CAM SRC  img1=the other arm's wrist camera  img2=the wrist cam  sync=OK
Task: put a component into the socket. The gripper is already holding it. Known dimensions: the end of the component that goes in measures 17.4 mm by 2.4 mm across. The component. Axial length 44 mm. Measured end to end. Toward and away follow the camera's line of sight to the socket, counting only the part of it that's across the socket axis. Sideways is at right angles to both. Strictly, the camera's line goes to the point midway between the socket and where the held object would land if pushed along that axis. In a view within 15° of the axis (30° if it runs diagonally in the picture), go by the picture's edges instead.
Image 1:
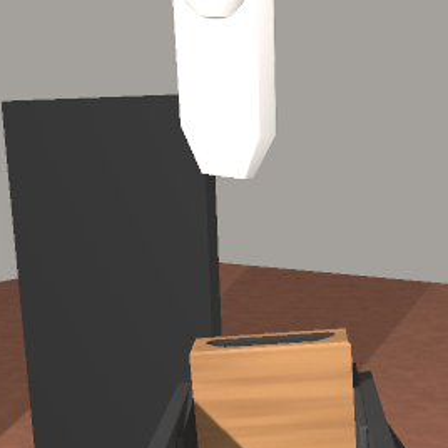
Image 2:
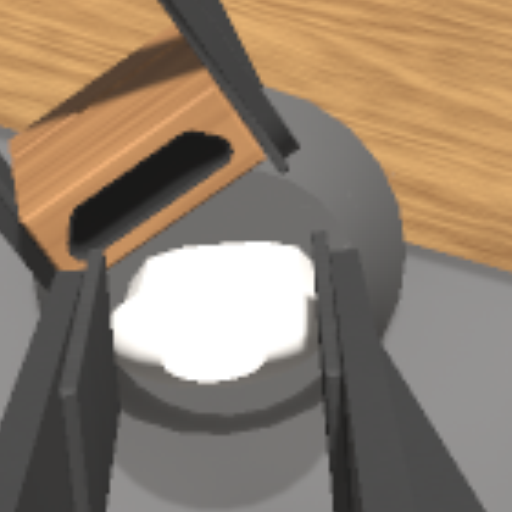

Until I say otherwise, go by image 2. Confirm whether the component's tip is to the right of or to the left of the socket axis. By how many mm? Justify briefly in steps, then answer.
Leading end at (224, 251), socket at (143, 190)
Gap along the axis ≈ 26.1 mm
Pushed straight in, it lands at (193, 177)
Its miss has a component of 51.3 px to the right
Scale that way ≈ 9.48 px/mm
Offset = 51.3 / 9.48 = 5.4 mm
Answer: 5.4 mm right
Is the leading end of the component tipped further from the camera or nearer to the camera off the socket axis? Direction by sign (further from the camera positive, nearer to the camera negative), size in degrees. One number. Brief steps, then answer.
If it were straight, the component would be seen about 19° from end-on
It's seen about 11° from end-on
Its rear end leans 19 - 11 = 8° nearer to the camera, so its leading end points further from the camera
Answer: 8
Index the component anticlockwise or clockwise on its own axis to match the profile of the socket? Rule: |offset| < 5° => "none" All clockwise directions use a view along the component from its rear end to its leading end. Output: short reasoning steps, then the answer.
Across its leading end, its midline runs from (174, 254) to (275, 247)
Matched to the socket, that would run from (183, 279) to (266, 222)
So it's rolled about 30° clockwise
Answer: Anticlockwise
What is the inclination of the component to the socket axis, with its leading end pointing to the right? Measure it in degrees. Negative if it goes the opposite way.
6
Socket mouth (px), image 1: (270, 340)
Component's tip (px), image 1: (225, 175)
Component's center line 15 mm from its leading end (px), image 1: (221, 74)
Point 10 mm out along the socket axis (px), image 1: (265, 278)
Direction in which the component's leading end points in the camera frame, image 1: [0.04, 0.89, 0.45]
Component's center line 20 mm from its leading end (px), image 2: (220, 294)
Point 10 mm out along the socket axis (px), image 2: (152, 217)
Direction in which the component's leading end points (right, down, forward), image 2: [0.08, -0.20, 0.98]
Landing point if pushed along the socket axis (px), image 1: (239, 339)
